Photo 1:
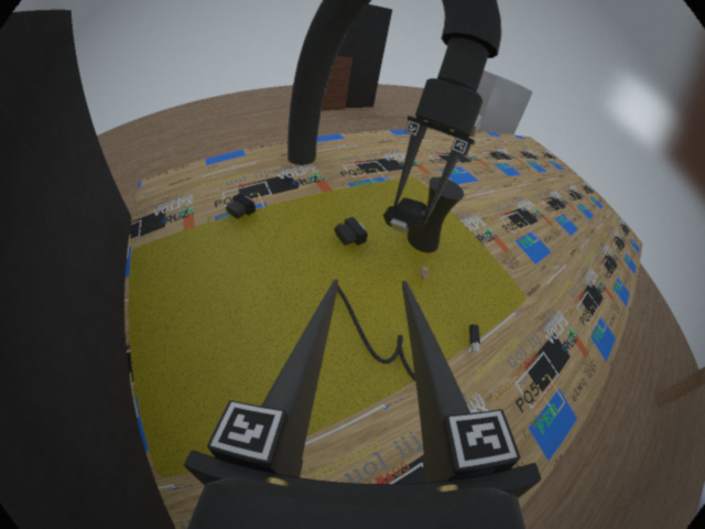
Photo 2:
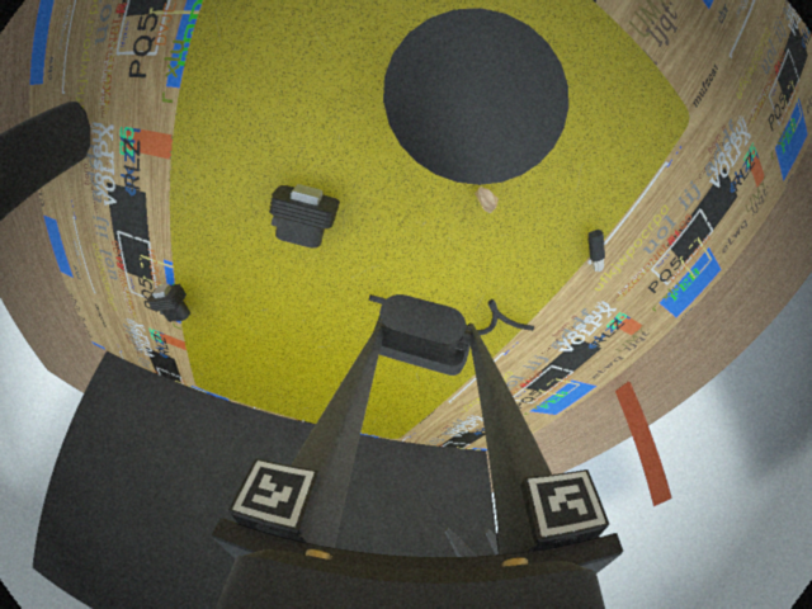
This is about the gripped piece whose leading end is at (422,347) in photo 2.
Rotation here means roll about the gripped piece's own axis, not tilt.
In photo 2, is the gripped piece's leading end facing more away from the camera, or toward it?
Away
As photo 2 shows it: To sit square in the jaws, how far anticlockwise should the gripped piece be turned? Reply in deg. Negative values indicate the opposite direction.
15
